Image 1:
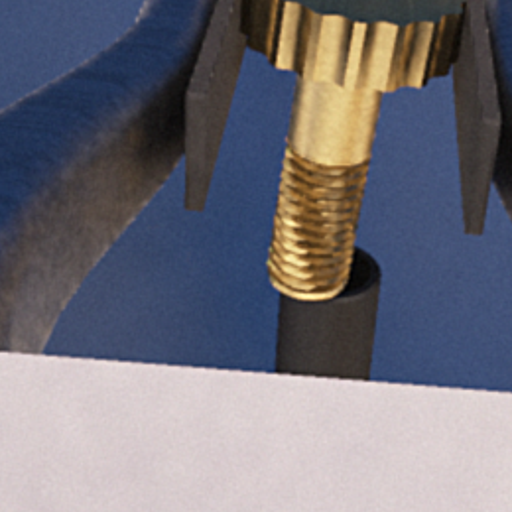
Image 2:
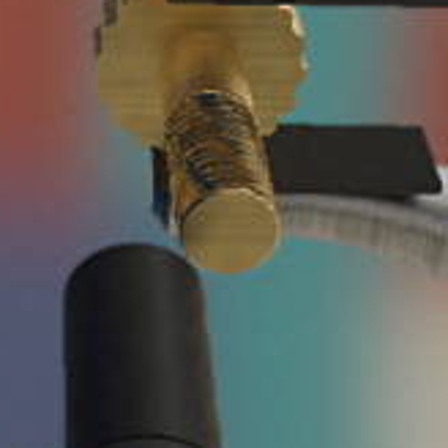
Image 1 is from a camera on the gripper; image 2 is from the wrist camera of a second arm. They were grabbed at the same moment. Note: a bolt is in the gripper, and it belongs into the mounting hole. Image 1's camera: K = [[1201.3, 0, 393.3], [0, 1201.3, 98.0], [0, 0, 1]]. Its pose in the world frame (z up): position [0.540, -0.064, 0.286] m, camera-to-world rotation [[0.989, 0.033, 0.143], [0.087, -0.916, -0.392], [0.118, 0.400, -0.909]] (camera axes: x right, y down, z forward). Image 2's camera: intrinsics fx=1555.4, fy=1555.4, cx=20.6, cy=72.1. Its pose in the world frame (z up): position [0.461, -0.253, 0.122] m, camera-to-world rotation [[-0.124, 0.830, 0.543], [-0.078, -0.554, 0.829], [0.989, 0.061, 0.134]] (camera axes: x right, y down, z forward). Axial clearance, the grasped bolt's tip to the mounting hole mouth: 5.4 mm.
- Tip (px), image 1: x=306, y=275
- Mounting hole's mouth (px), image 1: x=331, y=268
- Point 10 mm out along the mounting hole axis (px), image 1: x=337, y=204
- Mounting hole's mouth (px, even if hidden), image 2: x=133, y=294
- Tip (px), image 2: x=229, y=233
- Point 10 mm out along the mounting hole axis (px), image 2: x=128, y=226
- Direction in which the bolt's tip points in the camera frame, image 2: [-0.02, 0.48, -0.88]
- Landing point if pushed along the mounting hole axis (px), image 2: x=234, y=271
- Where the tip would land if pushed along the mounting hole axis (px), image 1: x=303, y=311
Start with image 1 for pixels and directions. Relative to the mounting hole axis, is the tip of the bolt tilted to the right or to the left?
Left
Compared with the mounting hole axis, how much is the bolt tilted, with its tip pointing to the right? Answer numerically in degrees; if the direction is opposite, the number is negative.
-4
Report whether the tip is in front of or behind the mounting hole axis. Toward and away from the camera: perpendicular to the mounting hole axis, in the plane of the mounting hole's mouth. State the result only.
In front
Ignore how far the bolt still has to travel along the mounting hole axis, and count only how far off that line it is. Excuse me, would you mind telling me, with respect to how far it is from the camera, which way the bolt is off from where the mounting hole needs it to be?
Too near the camera
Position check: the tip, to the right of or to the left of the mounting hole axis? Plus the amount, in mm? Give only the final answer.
Left, 3.0 mm
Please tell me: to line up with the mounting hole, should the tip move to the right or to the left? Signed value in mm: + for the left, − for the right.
-3.0
